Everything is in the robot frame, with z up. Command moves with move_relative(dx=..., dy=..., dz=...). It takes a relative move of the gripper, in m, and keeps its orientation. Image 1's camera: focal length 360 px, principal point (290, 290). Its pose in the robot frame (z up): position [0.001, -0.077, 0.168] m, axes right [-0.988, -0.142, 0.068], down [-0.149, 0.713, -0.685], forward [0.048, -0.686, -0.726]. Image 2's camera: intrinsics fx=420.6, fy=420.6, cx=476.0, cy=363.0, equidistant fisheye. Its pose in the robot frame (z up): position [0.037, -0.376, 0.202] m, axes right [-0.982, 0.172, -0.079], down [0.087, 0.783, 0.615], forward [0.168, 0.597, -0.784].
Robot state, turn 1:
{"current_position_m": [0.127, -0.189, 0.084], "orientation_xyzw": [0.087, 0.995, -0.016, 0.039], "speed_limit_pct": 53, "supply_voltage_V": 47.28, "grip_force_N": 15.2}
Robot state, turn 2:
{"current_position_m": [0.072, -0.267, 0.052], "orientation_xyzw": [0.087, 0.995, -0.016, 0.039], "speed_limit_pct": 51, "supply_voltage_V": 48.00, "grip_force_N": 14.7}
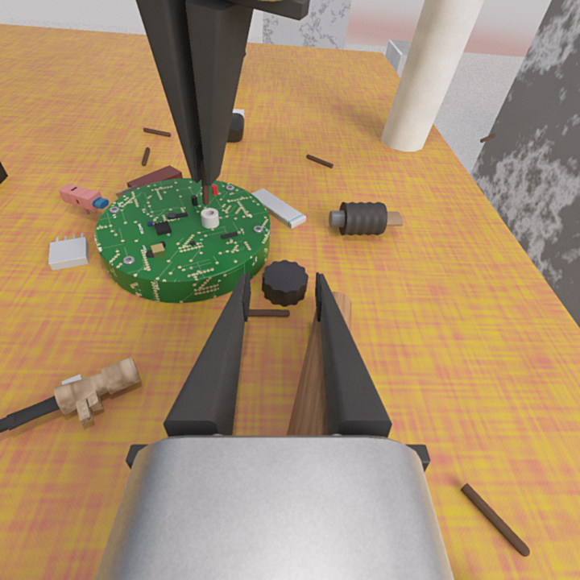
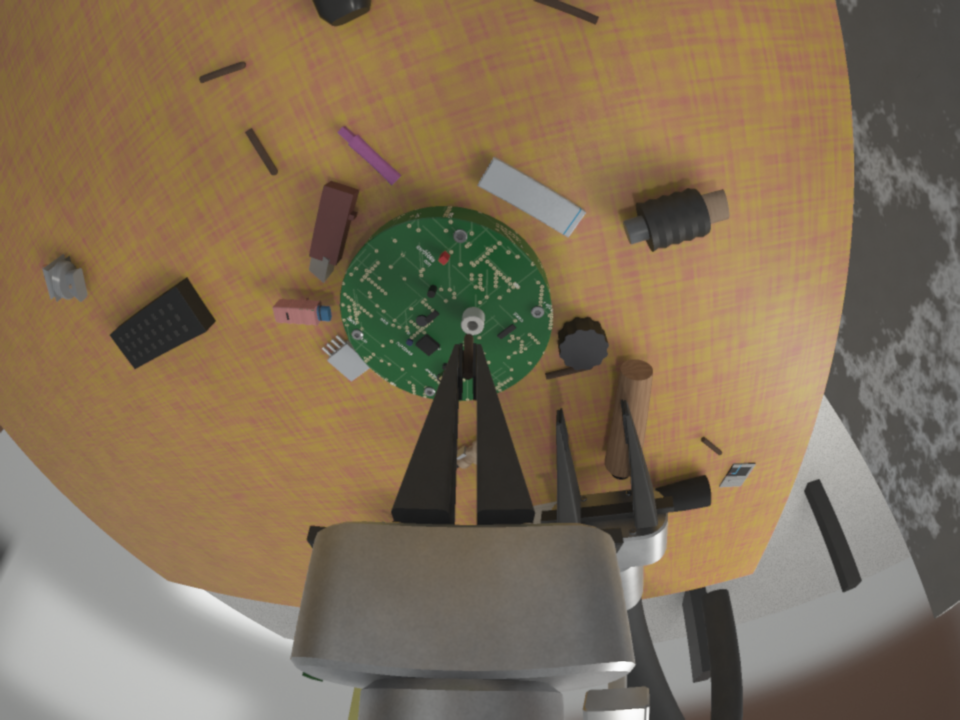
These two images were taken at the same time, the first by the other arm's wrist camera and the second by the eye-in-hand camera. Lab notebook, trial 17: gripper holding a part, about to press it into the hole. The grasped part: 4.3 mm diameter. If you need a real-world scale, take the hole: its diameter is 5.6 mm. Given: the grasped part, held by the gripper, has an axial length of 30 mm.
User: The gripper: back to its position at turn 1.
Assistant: move_relative(dx=0.055, dy=0.078, dz=0.032)
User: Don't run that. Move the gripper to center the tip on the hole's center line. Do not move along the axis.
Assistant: move_relative(dx=-0.001, dy=-0.001, dz=0.000)
